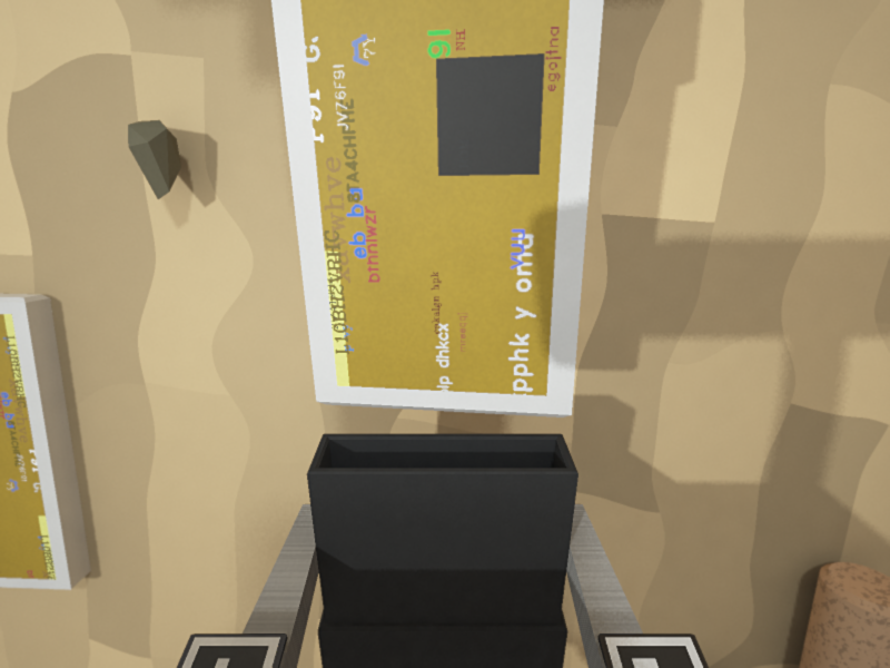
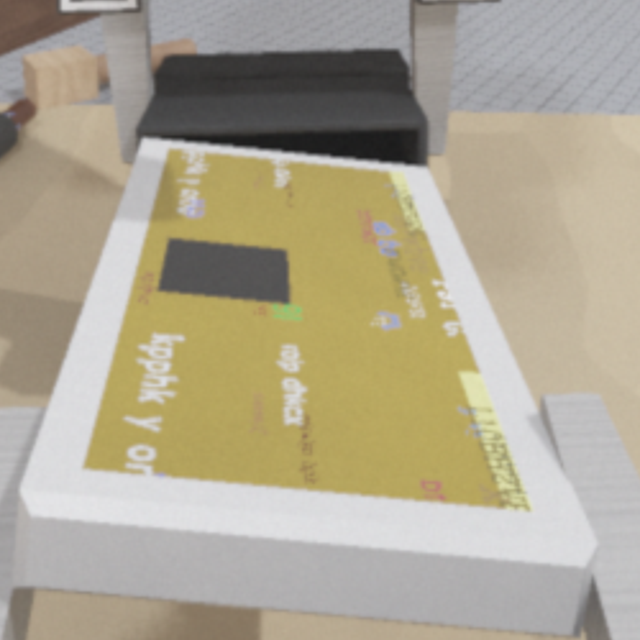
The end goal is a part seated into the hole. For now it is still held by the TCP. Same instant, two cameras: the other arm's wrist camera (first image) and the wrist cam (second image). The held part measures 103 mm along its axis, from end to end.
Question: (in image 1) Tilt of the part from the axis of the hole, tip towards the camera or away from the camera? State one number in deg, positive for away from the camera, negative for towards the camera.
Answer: -2.6
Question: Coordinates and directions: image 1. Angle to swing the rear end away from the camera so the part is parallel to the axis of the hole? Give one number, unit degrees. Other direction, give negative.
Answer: -2.6
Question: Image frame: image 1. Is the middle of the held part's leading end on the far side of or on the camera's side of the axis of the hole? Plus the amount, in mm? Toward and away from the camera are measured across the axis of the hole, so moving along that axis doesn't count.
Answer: camera's side, 0.5 mm
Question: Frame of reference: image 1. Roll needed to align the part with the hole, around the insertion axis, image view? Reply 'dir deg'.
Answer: ccw 8.1
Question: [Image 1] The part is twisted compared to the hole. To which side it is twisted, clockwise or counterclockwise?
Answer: Clockwise
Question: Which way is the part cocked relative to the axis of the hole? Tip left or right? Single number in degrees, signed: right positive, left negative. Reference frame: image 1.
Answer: 1.0
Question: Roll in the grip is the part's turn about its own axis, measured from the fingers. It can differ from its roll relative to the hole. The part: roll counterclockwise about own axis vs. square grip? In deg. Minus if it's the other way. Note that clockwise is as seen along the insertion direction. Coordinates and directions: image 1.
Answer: -8.1
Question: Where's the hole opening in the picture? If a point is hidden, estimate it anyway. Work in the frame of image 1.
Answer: x=442, y=451
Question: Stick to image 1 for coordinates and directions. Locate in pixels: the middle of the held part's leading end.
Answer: x=442, y=403
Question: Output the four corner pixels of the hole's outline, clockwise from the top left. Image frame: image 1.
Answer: x=329, y=437, x=556, y=437, x=567, y=466, x=318, y=466
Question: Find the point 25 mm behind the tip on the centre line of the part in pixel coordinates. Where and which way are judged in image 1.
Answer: x=440, y=282
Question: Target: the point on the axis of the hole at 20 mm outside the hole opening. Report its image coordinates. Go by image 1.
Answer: x=442, y=366
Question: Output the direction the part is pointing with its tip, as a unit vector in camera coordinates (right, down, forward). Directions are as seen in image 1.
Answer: [0.02, 0.95, 0.32]
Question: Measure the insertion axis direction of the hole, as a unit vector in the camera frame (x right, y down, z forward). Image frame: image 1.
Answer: [0.00, 0.93, 0.36]
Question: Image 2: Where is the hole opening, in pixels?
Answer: x=282, y=160
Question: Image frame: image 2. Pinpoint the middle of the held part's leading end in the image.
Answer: x=282, y=176
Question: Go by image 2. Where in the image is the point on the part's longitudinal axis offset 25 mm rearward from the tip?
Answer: x=285, y=230
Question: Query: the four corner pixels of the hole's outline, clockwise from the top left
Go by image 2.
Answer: x=146, y=137, x=418, y=130, x=418, y=183, x=148, y=190
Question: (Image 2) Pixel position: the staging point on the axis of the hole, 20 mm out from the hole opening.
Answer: x=283, y=192
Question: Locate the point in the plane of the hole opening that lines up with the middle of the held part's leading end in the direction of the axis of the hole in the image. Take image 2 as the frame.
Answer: x=282, y=157
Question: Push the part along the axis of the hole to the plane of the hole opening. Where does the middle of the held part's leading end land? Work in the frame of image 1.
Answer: x=442, y=452
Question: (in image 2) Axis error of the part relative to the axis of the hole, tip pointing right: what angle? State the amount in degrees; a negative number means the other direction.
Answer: -1.0
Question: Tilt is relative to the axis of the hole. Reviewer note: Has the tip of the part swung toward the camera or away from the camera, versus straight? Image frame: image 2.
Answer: The tip has swung 2.5° toward the camera.
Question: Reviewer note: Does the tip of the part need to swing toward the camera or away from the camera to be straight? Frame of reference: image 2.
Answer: The tip needs to swing 2.5° away from the camera.
